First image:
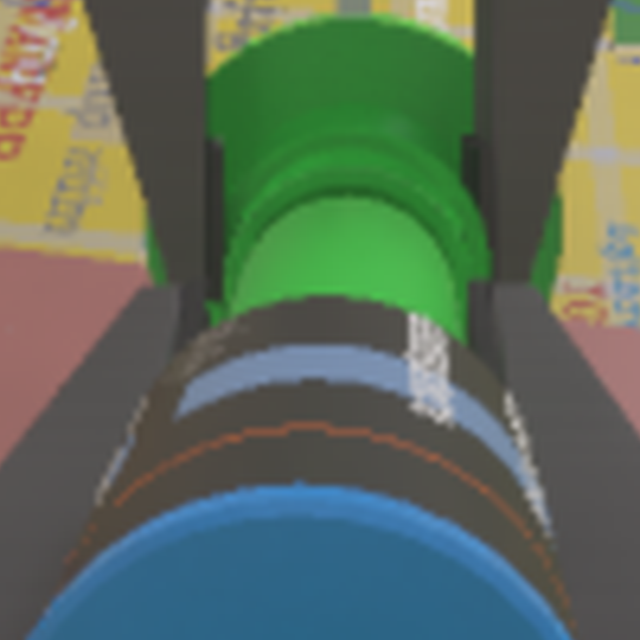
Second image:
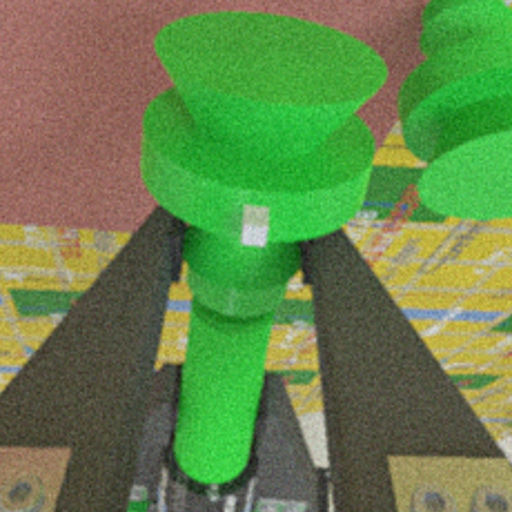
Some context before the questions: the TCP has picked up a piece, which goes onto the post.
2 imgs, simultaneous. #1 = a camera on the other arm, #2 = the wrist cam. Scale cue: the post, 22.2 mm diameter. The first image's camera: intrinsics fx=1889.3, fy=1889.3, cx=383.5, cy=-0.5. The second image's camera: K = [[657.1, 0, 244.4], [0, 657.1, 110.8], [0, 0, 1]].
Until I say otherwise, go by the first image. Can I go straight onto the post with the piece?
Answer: Yes. It's lined up and straight, so push it straight on.
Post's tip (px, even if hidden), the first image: [346, 301]
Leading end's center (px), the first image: [348, 288]
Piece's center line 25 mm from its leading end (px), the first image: [352, 241]
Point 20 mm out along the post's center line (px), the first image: [350, 260]
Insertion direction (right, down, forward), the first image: [0.00, 0.07, -1.00]
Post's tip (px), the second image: [234, 297]
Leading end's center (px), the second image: [237, 279]
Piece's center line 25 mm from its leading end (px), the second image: [249, 199]
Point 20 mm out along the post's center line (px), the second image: [243, 236]
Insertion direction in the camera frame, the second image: [-0.12, 0.88, 0.45]
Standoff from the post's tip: 6.0 mm
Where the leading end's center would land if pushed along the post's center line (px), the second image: [234, 297]
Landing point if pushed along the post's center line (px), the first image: [346, 301]
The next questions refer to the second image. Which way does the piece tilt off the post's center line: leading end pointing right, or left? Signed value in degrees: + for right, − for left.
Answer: 0
